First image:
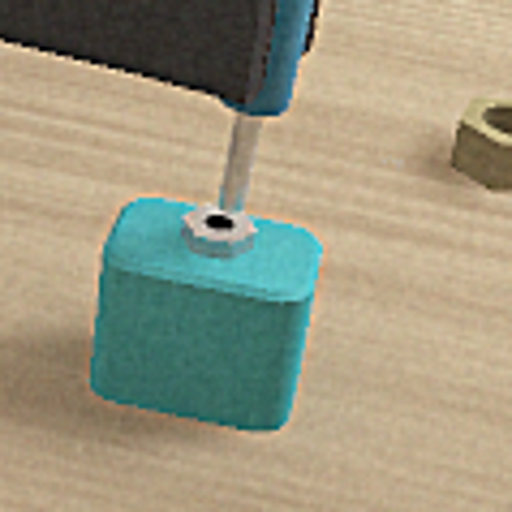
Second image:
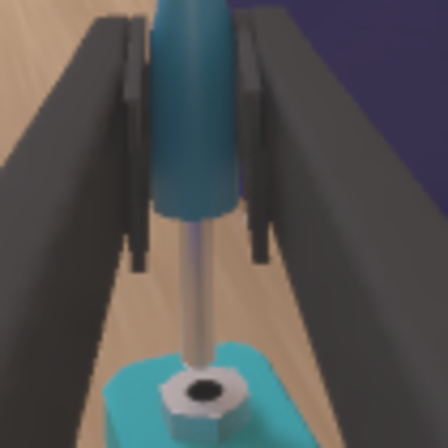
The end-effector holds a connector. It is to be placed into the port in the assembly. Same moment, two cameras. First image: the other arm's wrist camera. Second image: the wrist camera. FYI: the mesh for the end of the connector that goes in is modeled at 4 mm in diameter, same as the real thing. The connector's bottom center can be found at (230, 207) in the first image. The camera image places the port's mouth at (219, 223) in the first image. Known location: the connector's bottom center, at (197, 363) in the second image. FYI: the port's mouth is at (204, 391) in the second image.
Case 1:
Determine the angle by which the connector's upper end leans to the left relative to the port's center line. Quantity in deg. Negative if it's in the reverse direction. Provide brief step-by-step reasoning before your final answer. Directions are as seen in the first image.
Bottom at (230, 207)
10 mm back along its center line: (242, 147)
If it were straight, that would be at (239, 145)
The difference has a component of 3.7 px to the right
At about 7.27 px/mm, that's 3.7 / 7.27 = 0.5 mm
Its upper end leans asin(0.5 / 10) = 3° that way, so its bottom points to the left
=> -3
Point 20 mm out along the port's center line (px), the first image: (237, 97)
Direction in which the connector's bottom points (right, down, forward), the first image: [-0.17, 0.83, 0.53]
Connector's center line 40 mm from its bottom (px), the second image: (191, 10)
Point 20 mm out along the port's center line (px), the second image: (197, 217)
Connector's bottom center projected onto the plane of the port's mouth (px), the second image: (198, 386)
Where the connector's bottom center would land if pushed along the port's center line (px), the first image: (228, 223)
